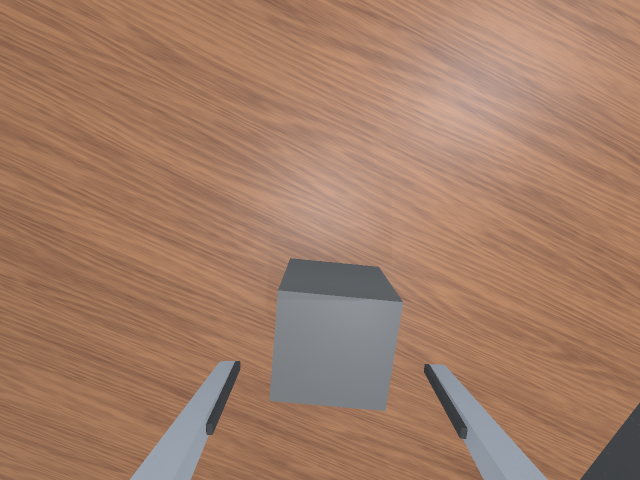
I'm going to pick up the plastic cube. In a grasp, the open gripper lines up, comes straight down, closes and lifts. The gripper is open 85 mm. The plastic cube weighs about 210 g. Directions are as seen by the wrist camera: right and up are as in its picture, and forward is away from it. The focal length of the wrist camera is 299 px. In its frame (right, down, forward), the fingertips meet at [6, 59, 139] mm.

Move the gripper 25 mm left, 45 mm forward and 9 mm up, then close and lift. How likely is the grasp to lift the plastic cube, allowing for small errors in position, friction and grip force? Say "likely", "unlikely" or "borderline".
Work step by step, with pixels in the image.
Open fingertips: [219, 318] and [358, 321]
Their height above the table: 28 mm
Way in: a finger hits the plastic cube at [367, 348].
Answer: unlikely

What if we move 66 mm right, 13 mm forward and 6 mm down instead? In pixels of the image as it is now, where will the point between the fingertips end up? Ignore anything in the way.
[461, 366]
